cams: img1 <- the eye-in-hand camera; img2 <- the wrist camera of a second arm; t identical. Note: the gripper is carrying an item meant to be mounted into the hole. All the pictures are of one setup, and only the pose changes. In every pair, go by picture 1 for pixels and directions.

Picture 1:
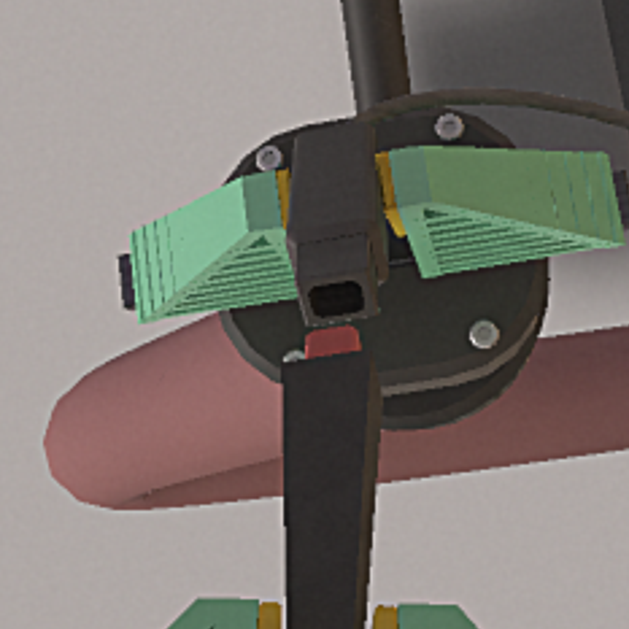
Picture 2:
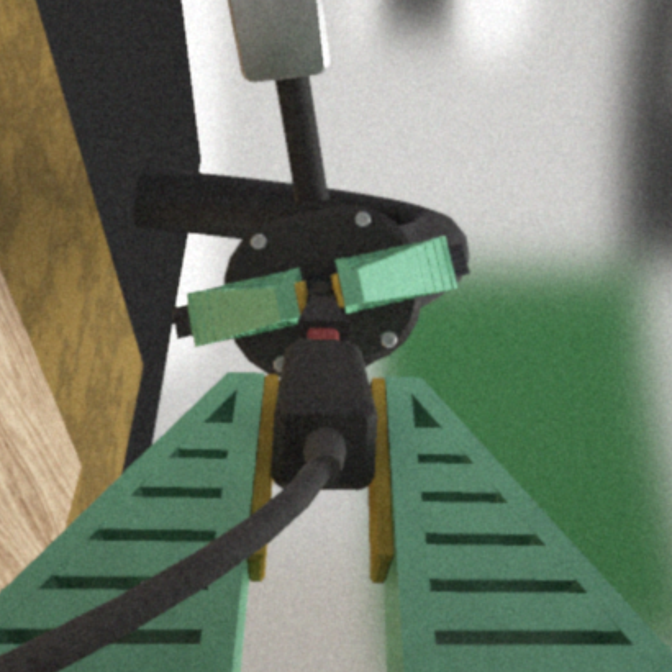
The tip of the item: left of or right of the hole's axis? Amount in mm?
0 mm
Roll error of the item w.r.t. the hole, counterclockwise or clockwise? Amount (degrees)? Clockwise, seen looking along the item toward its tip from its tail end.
0°
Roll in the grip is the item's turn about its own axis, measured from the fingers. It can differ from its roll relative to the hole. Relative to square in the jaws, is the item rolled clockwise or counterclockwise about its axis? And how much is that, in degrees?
Counterclockwise, 15°
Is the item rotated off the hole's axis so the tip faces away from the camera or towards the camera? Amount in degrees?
0°
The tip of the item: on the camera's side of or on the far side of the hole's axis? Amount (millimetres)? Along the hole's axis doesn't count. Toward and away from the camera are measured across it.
0 mm
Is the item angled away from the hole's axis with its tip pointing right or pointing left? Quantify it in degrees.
0°
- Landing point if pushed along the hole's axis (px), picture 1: (334, 299)
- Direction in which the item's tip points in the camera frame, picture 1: [-0.02, -0.53, 0.85]
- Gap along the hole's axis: 8 mm

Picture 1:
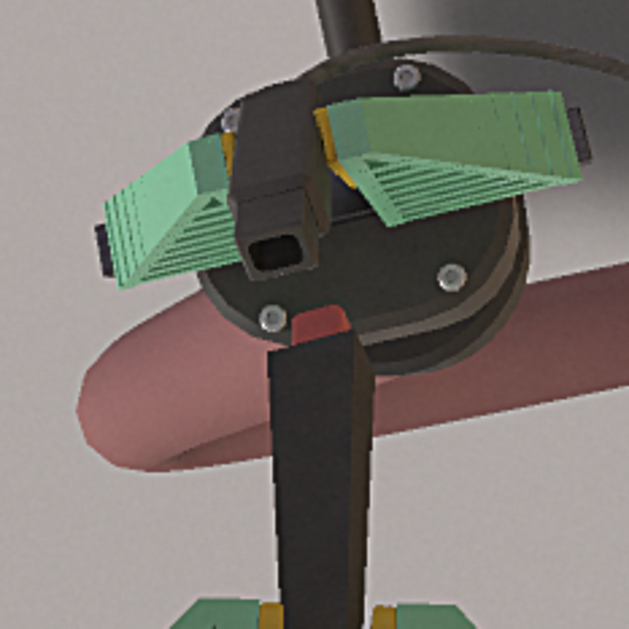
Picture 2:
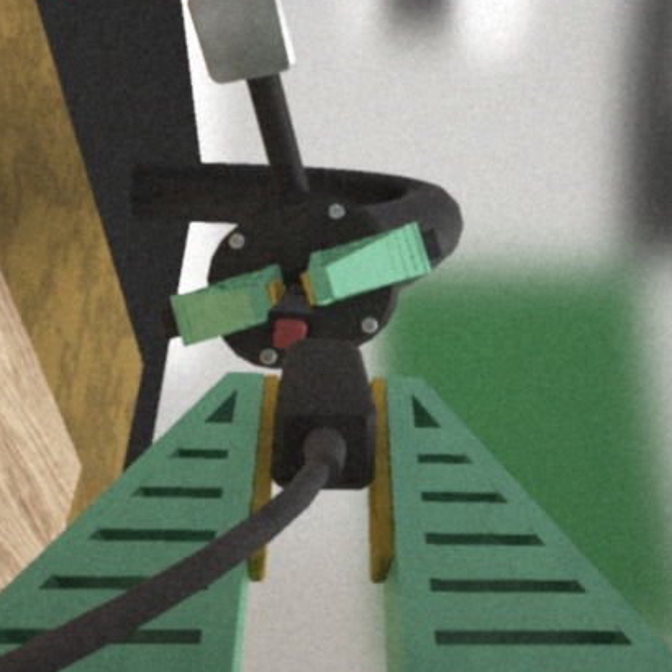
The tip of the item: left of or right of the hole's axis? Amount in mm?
Right, 6 mm
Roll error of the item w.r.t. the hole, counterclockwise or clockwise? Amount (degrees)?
Counterclockwise, 3°
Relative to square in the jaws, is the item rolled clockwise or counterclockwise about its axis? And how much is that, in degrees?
Counterclockwise, 22°
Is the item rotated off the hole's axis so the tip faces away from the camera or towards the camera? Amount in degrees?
Towards, 2°
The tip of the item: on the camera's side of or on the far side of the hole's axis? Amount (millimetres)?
Camera's side, 2 mm
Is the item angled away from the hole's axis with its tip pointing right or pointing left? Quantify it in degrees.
Left, 1°
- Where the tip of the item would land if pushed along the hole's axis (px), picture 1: (322, 242)
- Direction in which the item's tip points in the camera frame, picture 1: [-0.05, -0.59, 0.81]
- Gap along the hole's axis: 16 mm
